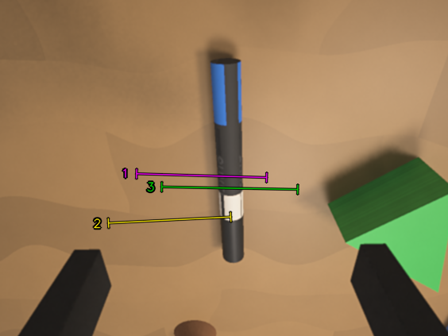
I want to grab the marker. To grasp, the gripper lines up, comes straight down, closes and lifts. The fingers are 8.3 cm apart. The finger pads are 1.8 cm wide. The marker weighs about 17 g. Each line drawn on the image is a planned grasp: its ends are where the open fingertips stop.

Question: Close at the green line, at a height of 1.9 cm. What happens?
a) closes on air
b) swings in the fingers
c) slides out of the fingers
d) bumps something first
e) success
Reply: a
